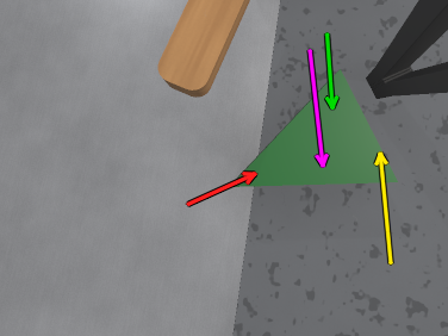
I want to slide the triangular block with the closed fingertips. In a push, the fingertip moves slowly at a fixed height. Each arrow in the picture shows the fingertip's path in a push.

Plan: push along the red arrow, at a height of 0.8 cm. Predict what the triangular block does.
It slides along with almost no turn.
